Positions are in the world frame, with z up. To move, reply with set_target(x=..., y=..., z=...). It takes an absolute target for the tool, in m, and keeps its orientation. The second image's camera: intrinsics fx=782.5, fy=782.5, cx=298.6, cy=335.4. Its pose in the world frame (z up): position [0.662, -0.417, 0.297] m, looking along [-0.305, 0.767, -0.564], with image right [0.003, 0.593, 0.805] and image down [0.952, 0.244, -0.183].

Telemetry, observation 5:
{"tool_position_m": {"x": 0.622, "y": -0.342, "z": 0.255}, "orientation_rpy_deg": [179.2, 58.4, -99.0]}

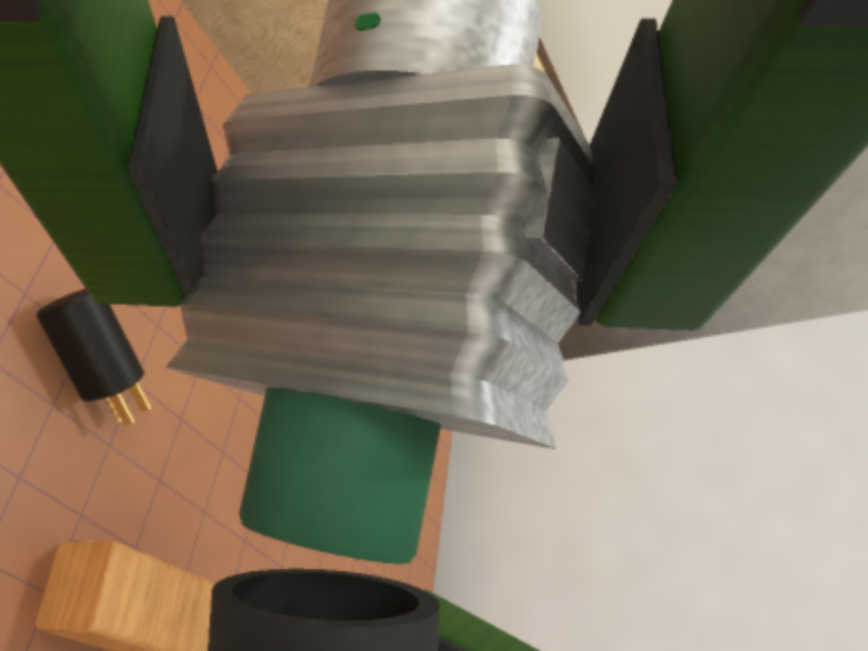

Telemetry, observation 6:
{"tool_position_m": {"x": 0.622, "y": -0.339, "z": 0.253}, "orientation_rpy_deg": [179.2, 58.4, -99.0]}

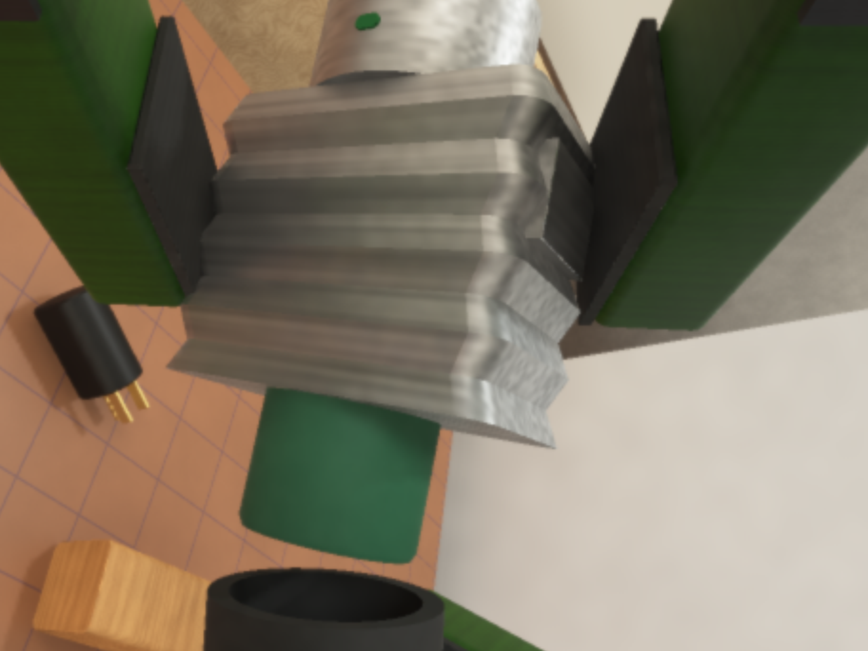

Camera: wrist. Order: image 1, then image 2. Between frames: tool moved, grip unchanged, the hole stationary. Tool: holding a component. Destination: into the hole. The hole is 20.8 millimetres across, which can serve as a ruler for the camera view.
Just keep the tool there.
set_target(x=0.622, y=-0.339, z=0.253)

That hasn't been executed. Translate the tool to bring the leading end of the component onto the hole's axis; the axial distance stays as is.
set_target(x=0.623, y=-0.342, z=0.255)

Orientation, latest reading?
[179.2, 58.4, -99.0]
